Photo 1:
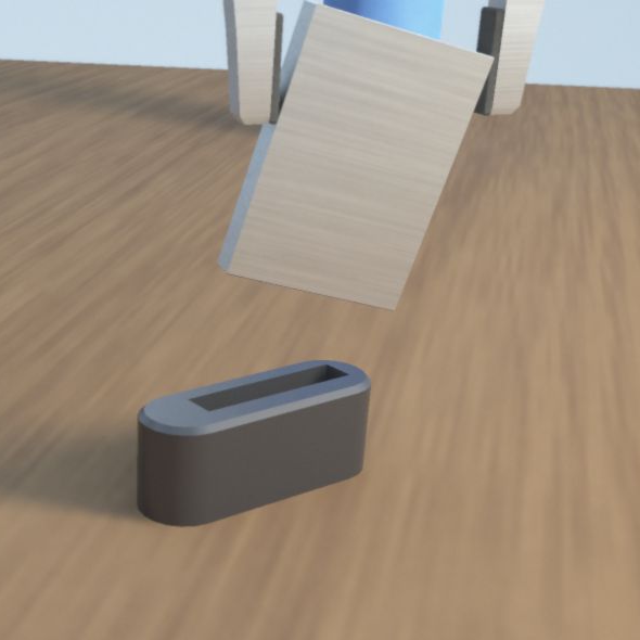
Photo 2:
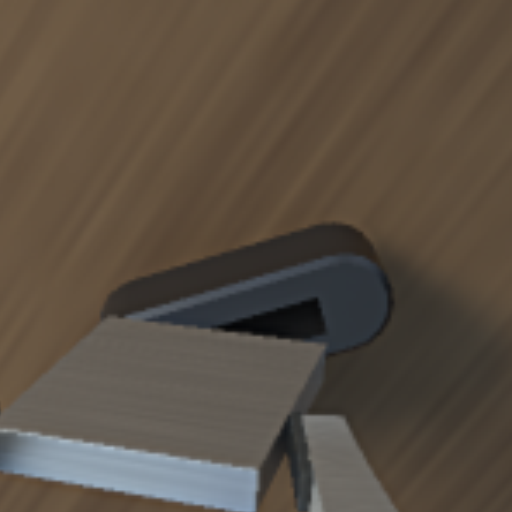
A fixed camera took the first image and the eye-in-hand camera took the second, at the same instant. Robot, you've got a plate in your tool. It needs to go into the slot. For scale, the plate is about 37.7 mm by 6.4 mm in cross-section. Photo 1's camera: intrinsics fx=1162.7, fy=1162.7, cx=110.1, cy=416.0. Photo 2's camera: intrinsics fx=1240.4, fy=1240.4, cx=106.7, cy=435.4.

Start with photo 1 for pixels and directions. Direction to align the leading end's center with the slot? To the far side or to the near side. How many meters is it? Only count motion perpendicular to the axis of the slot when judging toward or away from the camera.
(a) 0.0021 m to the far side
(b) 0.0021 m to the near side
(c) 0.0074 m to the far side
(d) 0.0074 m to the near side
c
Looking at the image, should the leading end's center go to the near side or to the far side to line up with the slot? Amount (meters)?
0.0074 m to the far side
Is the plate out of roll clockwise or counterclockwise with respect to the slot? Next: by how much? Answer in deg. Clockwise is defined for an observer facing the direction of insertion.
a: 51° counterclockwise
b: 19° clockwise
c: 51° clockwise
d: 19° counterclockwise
b
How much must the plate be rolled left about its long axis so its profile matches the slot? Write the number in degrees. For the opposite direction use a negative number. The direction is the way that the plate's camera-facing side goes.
-19
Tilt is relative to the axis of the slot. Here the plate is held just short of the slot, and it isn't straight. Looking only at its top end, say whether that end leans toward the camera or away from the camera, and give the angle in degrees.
Away from the camera, 4°
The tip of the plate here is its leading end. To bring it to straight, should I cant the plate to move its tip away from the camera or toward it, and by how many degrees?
Tip away from the camera, 4°
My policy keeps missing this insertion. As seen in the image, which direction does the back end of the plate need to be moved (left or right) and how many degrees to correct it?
Left, 15 degrees
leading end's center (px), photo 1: (306, 288)
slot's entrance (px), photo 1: (270, 386)
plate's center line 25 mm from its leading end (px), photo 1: (350, 167)
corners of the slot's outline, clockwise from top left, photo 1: (187, 399), (327, 364), (350, 374), (208, 411)
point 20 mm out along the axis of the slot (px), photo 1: (276, 298)
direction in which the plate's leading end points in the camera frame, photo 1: [-0.27, 0.89, 0.37]
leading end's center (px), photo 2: (213, 347)
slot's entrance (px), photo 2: (222, 343)
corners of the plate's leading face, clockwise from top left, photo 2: (108, 315), (326, 344), (322, 381), (107, 351)
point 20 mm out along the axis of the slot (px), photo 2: (226, 386)
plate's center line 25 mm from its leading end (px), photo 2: (172, 399)
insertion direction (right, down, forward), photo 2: [0.05, -0.44, 0.90]
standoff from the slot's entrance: 0.0249 m
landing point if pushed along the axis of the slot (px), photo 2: (210, 298)
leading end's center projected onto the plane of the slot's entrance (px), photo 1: (298, 401)
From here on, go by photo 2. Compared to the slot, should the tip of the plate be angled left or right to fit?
Left.
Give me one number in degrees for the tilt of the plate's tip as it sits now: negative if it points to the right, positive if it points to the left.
-15°
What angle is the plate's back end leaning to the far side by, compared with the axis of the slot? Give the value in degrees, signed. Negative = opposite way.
-4
